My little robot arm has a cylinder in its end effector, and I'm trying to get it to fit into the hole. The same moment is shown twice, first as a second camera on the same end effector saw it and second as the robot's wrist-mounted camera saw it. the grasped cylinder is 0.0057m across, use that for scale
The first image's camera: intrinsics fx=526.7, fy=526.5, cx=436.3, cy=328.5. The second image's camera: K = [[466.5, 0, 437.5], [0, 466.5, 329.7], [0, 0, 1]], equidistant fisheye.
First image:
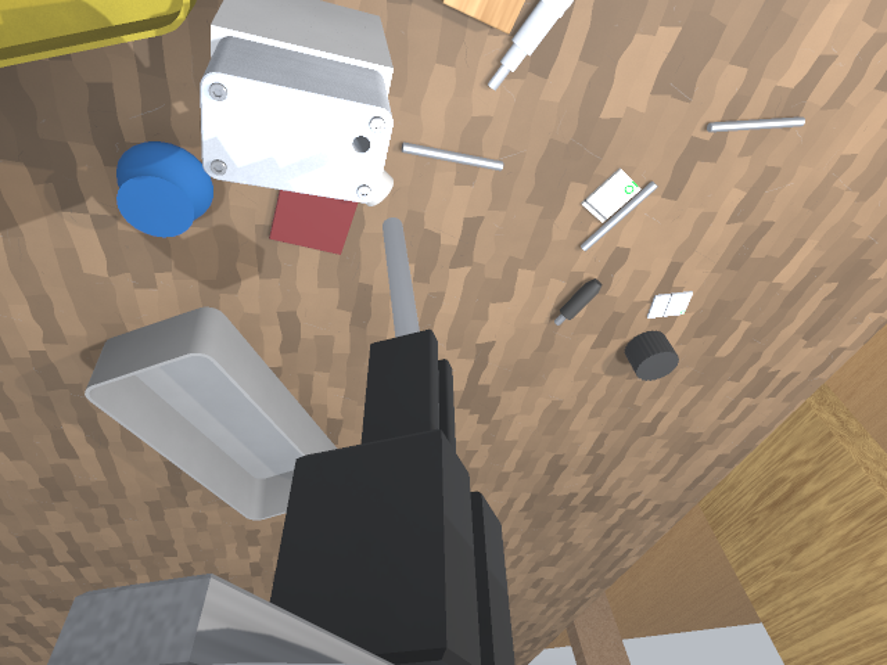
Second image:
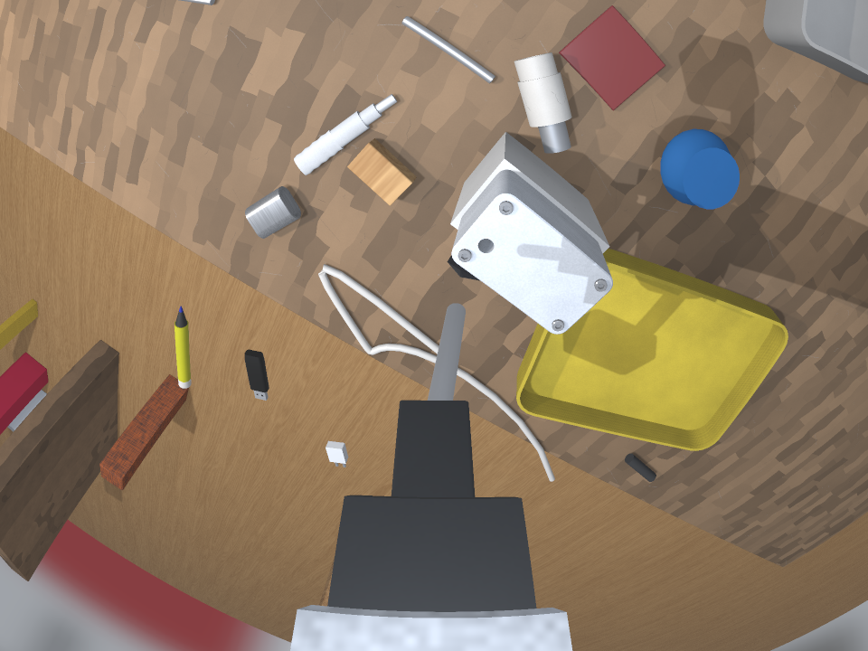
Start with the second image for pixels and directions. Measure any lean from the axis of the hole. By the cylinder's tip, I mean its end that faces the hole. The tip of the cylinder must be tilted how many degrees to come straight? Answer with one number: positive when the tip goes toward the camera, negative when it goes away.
+2°

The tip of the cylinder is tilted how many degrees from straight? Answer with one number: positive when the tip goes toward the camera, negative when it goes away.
-2°

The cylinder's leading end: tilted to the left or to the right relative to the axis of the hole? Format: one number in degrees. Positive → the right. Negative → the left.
-1
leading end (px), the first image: (392, 225)
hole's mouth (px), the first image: (361, 144)
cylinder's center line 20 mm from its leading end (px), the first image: (398, 271)
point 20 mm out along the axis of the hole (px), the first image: (364, 172)
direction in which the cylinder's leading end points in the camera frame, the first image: [-0.14, -0.72, 0.68]
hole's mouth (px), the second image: (486, 246)
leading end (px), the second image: (456, 310)
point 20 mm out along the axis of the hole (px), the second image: (483, 268)
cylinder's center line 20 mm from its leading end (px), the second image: (449, 348)
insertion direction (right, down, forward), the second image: [0.14, -0.56, 0.82]
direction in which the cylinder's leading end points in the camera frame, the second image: [0.12, -0.53, 0.84]
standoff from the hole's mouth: 52.9 mm
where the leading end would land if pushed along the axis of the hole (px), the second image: (470, 241)
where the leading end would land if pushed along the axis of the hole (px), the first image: (378, 141)
